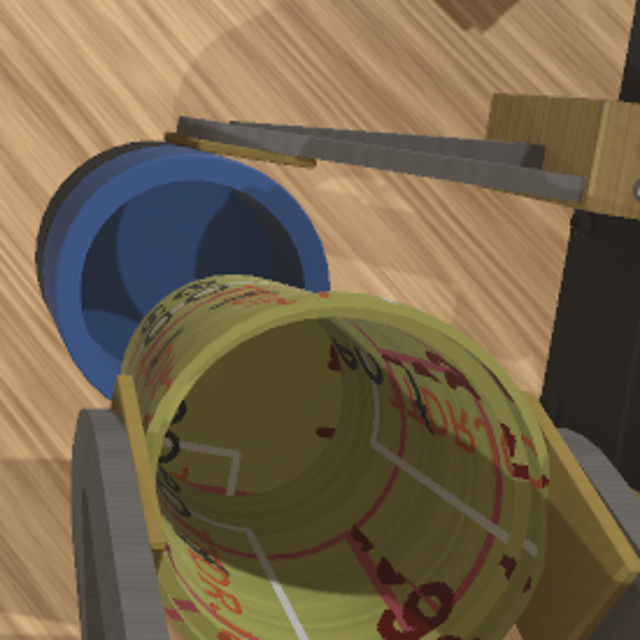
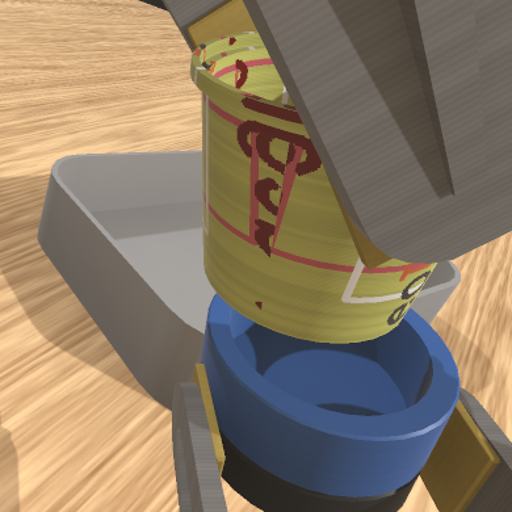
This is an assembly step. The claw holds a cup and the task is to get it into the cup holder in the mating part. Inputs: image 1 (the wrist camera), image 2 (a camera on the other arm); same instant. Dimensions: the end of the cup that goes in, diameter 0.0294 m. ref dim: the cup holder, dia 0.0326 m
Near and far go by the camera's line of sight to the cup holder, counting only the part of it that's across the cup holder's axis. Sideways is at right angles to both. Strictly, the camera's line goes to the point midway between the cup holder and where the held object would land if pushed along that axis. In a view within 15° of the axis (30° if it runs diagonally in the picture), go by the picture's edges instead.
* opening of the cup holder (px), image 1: [192, 291]
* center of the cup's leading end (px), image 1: [233, 387]
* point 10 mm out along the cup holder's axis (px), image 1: [213, 309]
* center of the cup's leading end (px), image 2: [300, 273]
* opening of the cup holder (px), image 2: [325, 335]
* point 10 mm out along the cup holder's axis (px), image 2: [339, 290]
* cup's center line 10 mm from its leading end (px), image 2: [314, 218]
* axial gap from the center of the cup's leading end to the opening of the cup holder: 15 mm
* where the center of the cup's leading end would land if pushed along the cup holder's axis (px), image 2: [281, 345]
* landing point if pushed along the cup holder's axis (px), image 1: [199, 351]

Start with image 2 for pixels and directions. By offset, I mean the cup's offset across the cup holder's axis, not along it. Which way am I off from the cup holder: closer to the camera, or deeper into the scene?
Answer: Closer to the camera.

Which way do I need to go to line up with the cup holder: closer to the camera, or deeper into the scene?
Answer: Deeper into the scene.

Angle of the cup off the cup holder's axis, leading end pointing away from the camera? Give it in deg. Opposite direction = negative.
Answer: 0.0

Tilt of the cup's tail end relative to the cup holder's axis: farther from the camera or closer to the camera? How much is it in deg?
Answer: 0.0°
